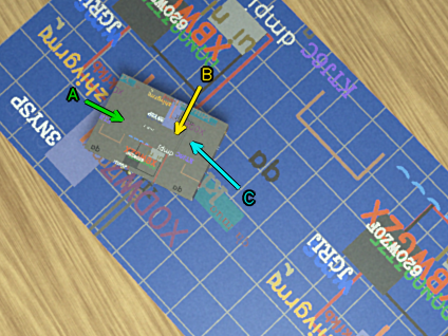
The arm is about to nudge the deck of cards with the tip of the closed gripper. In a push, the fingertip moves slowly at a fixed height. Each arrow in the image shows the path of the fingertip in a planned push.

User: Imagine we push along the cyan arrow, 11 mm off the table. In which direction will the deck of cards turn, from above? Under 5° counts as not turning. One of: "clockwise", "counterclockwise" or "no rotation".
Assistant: counterclockwise
